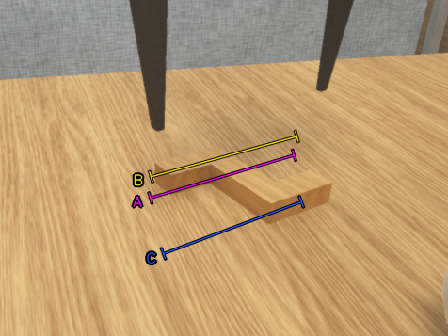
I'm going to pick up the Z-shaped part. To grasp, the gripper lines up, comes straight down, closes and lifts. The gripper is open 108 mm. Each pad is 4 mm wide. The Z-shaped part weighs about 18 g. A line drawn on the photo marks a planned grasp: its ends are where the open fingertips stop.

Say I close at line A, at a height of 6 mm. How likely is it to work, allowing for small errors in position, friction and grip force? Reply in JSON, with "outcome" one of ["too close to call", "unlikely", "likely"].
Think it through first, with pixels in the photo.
Open fingertips: [150, 198] and [294, 155]
Way in: clear.
The fingers overlap it by 7 mm from their tips.
Width at the pads: 17 mm
Once gripped, the pads press on it head-on.
Weight: about 18 g
Center of mass: [240, 182], 12 mm horizontally from the middle of where it's gripped
The pads can hold that.
Answer: {"outcome": "likely"}
